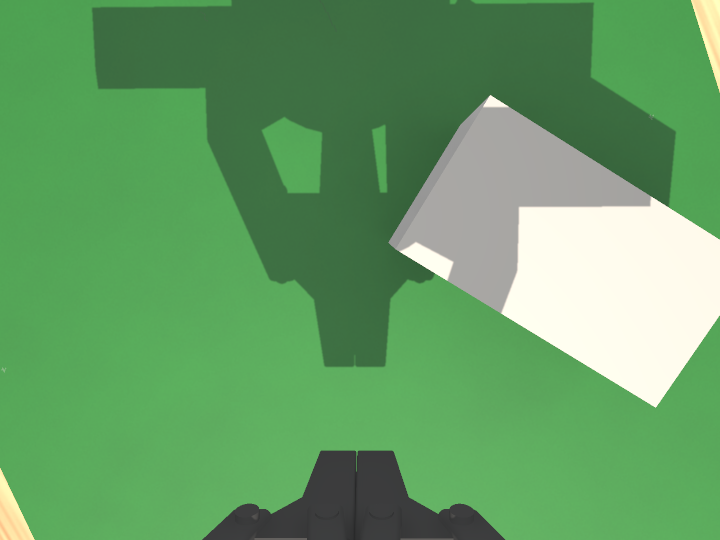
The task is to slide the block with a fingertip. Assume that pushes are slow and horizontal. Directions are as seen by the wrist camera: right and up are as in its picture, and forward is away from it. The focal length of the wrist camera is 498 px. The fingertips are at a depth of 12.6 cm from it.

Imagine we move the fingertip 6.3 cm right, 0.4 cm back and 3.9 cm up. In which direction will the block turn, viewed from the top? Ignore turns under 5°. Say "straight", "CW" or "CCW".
CCW
